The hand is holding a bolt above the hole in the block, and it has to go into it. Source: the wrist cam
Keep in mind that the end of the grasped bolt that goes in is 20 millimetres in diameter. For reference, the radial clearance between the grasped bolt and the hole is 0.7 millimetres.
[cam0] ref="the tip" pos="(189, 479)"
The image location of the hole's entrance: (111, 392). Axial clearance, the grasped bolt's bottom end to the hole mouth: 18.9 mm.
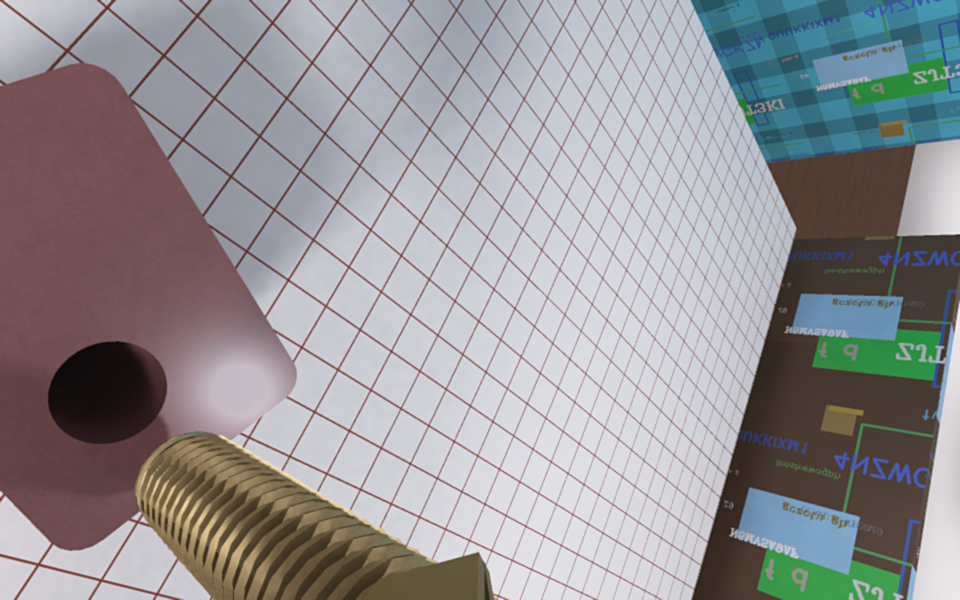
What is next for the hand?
Shift the bolt 9.1 mm left and 15.7 mm up in the image. Then guide it straight in.
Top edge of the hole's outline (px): (109, 341)
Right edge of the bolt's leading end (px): (236, 468)
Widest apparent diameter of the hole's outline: 121 px
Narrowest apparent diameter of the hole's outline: 100 px
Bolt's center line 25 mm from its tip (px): (239, 520)
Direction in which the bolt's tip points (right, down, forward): [-0.69, -0.05, 0.72]
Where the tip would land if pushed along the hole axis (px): (161, 457)
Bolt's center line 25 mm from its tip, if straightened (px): (239, 519)
